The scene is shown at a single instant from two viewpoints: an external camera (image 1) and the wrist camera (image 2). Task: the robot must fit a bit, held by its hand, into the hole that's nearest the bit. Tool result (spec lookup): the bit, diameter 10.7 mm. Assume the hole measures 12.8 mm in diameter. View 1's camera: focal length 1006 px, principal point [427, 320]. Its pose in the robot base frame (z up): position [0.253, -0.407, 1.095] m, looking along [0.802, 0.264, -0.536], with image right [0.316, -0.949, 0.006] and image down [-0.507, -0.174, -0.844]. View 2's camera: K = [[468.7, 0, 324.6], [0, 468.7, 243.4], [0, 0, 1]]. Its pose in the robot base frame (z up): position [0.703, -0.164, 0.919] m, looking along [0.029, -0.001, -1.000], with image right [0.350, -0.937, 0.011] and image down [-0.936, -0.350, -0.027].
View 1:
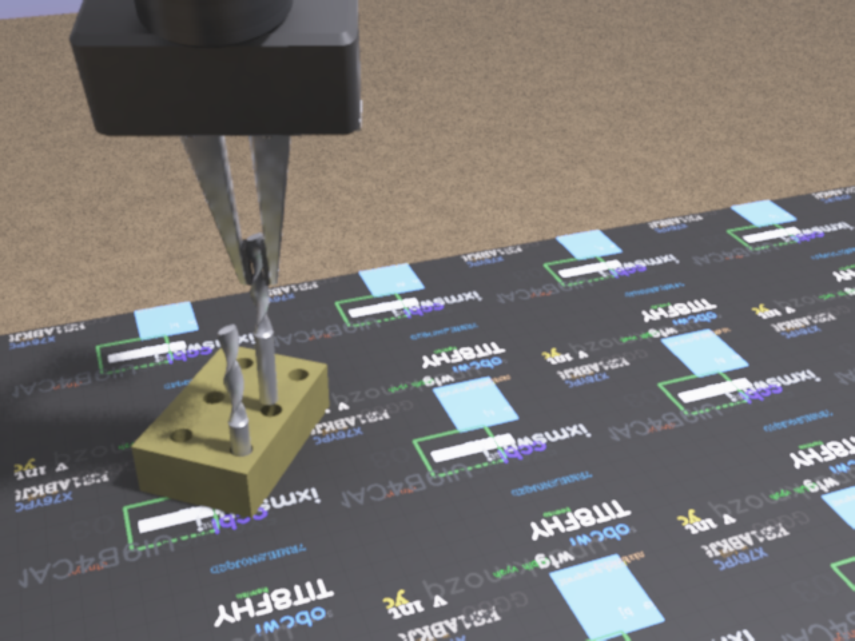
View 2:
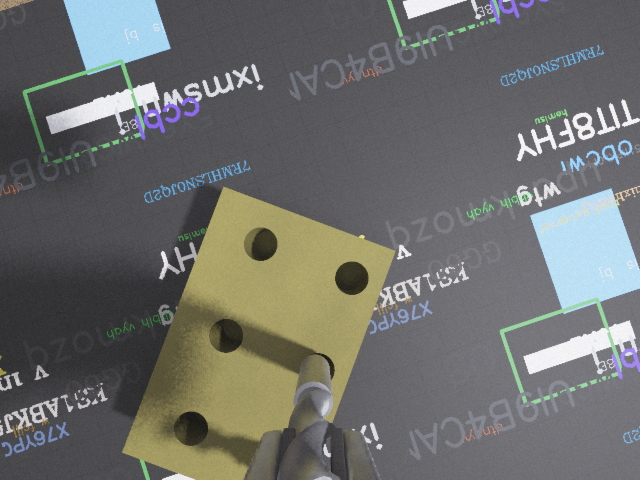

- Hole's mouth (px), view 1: [271, 410]
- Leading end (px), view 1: [269, 401]
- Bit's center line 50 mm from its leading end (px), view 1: [262, 325]
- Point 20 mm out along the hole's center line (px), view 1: [268, 382]
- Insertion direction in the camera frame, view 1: [-0.01, 0.84, 0.54]
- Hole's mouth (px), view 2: [317, 370]
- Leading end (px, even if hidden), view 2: [314, 368]
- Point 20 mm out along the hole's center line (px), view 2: [317, 384]
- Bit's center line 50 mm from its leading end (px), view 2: [313, 406]
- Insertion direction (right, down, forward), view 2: [-0.01, 0.03, 1.00]
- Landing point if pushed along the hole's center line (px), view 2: [315, 365]
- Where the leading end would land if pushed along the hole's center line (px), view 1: [269, 408]
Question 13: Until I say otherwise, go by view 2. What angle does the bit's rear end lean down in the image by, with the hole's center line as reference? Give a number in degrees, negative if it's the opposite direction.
-2.5
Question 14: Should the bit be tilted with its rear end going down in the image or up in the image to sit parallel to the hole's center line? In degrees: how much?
Down, 2.5°
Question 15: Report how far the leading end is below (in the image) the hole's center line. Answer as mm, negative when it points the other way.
-2
